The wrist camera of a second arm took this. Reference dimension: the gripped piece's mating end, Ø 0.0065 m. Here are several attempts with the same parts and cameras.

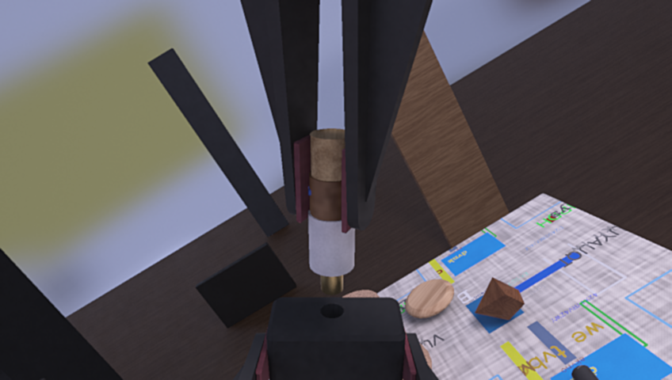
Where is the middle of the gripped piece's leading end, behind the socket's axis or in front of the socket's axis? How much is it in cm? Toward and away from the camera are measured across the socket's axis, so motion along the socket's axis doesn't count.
0.00 cm
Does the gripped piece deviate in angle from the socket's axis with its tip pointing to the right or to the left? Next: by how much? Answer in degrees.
0°
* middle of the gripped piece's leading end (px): (332,288)
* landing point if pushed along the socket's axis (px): (332,310)

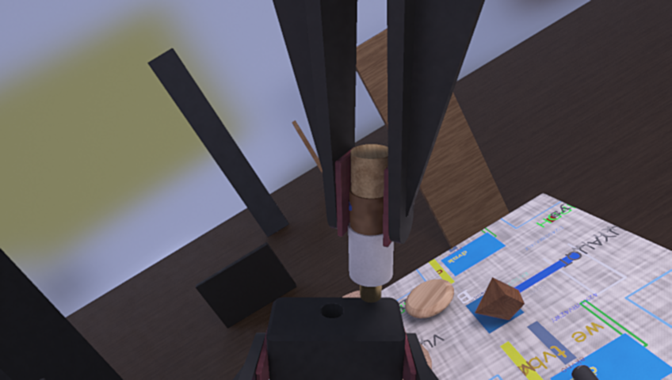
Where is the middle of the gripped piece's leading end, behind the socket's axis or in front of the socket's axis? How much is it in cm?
behind, 0.36 cm
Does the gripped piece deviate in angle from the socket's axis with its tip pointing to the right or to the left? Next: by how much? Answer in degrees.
right, 2°
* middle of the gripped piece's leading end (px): (370,295)
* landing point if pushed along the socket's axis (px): (370,303)

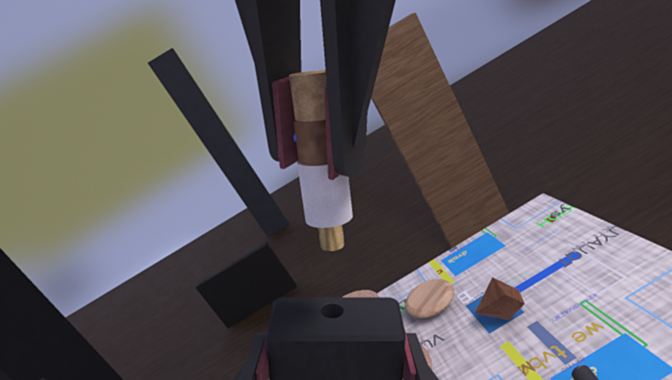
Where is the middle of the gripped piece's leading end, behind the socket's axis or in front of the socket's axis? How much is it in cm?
in front, 0.16 cm
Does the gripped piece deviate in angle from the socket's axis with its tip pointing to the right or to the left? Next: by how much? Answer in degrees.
right, 6°
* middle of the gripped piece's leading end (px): (332,245)
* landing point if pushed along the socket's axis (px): (332,313)

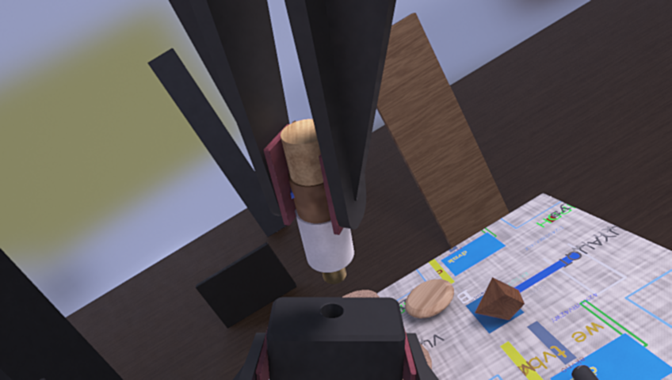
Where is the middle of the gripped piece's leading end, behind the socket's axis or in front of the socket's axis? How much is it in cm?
in front, 0.32 cm
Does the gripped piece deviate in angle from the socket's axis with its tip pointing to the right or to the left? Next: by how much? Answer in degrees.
right, 8°
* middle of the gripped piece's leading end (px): (334,275)
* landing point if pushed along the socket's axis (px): (334,317)

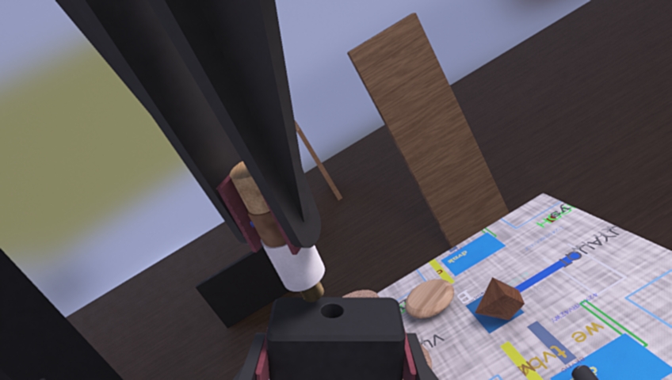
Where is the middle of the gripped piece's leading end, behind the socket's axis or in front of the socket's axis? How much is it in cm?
behind, 0.32 cm
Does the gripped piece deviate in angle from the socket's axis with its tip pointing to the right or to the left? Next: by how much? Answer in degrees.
right, 19°
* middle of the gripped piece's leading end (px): (313,294)
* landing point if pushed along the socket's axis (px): (314,304)

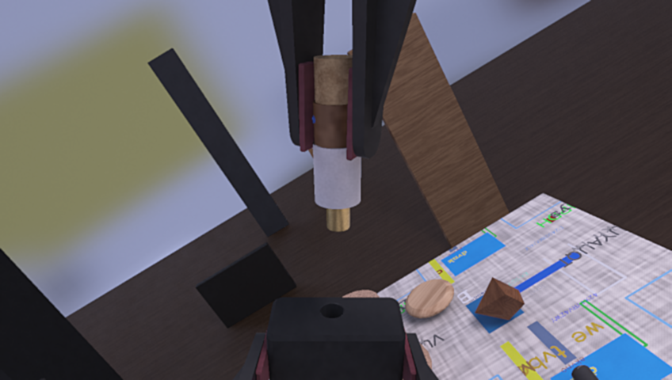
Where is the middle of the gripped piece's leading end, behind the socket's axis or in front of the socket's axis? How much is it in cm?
behind, 0.40 cm
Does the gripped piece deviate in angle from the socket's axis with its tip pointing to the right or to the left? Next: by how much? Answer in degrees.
right, 1°
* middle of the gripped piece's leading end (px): (338,226)
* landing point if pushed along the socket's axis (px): (338,302)

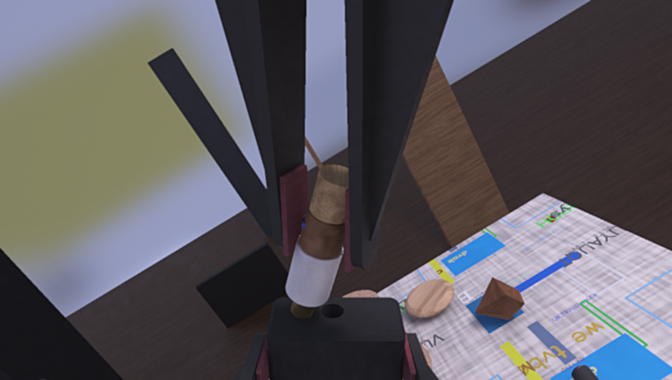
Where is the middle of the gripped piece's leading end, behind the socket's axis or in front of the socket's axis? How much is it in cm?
in front, 0.12 cm
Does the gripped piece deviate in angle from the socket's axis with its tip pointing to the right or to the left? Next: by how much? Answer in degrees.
left, 13°
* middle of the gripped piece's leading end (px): (301,311)
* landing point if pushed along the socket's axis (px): (301,313)

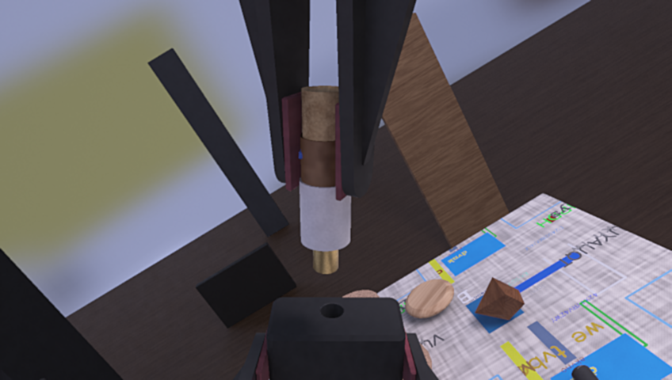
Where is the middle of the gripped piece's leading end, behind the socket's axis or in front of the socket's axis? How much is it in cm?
in front, 0.82 cm
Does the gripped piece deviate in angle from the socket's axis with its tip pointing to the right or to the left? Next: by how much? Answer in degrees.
0°
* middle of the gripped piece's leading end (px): (325,267)
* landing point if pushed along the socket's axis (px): (326,328)
